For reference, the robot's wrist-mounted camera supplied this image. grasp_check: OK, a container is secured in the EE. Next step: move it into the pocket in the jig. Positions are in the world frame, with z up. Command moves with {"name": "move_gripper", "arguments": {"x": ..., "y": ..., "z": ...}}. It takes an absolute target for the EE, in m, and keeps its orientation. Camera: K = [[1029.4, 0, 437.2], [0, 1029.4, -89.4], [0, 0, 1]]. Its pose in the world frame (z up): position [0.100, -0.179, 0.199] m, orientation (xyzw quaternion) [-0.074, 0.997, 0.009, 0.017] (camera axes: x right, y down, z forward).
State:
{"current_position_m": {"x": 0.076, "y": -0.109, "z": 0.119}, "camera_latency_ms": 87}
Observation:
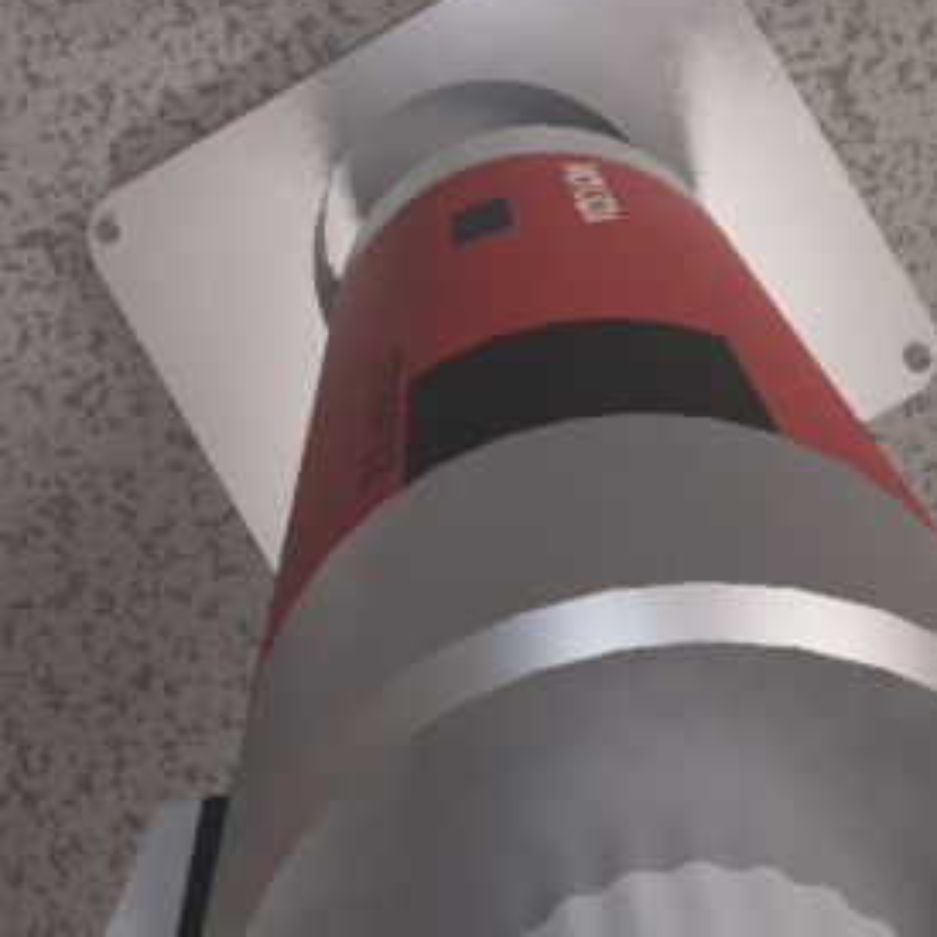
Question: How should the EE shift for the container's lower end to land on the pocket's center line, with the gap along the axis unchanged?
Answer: {"name": "move_gripper", "arguments": {"x": 0.083, "y": -0.110, "z": 0.119}}
